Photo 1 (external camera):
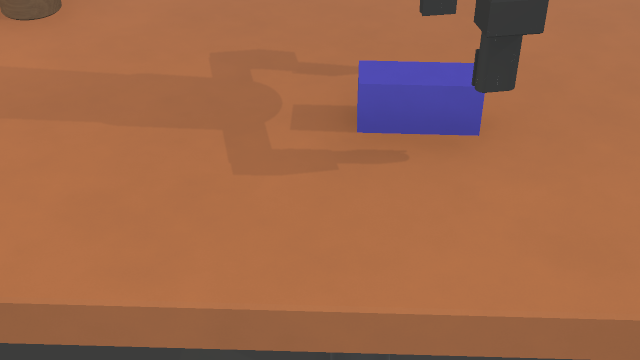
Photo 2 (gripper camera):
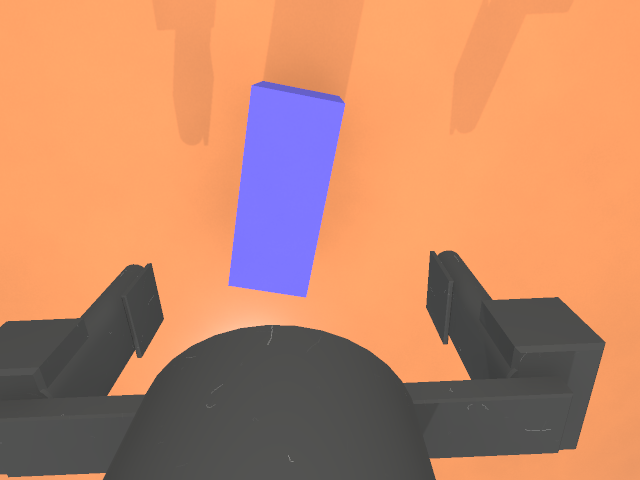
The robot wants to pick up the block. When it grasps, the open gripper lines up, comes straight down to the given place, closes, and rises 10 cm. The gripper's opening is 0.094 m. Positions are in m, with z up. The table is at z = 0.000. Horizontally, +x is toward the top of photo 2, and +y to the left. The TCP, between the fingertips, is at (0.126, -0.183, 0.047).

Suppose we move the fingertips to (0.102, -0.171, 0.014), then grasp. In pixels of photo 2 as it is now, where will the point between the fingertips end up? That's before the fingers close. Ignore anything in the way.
(272, 296)

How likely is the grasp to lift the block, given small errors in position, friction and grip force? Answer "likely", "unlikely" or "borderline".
unlikely

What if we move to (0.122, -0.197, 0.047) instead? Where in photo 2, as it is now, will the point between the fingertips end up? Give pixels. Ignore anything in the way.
(335, 295)

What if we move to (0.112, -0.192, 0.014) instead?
(319, 276)

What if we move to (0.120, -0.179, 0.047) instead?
(282, 300)

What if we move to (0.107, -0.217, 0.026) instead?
(378, 299)

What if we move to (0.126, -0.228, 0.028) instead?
(409, 260)

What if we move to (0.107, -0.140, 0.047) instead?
(177, 333)

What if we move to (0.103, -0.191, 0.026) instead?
(316, 307)
